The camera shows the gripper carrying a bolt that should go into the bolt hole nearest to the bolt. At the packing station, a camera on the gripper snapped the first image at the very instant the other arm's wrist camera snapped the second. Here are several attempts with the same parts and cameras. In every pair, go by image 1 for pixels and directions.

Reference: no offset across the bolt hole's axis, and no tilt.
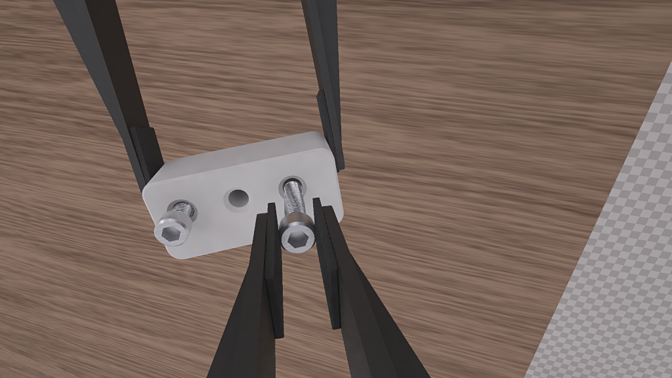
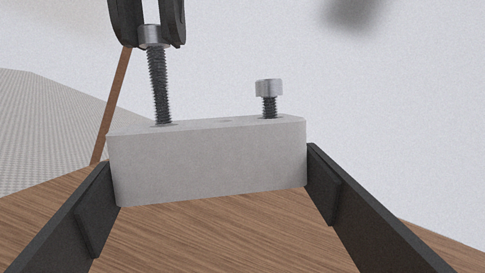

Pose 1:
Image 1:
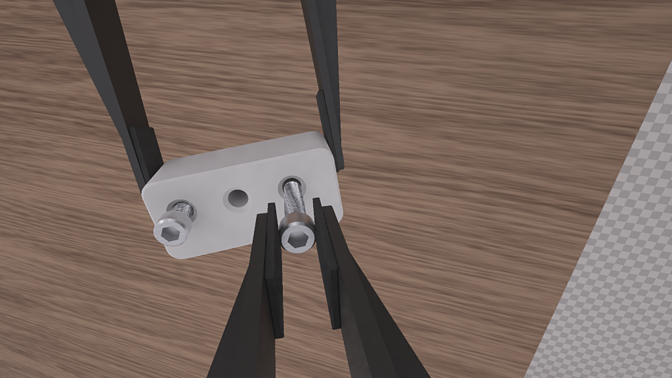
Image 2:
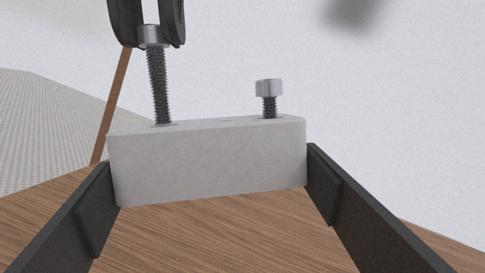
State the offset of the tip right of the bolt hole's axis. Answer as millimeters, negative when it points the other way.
0.2

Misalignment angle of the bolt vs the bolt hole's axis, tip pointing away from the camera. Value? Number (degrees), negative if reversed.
0

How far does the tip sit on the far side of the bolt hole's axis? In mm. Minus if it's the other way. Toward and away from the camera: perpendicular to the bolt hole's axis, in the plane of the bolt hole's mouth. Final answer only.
0.0
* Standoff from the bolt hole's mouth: 0.5 mm

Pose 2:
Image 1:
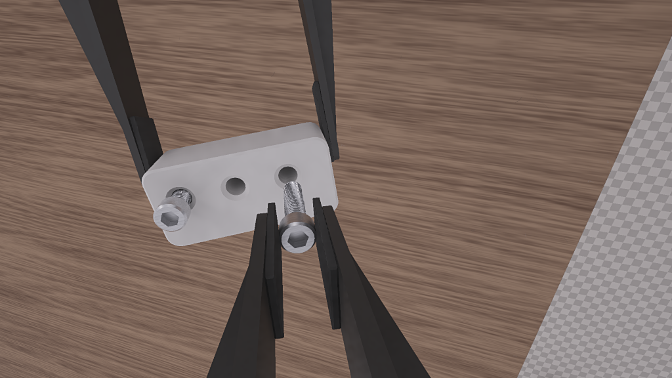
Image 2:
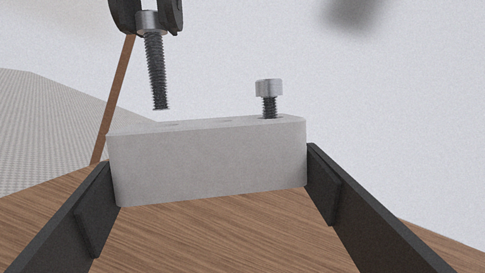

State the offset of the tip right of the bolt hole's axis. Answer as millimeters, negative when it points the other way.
1.4

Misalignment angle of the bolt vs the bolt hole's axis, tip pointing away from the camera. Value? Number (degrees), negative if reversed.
0

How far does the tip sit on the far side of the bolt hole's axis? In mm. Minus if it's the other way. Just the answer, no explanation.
3.1
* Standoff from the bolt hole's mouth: 6.7 mm
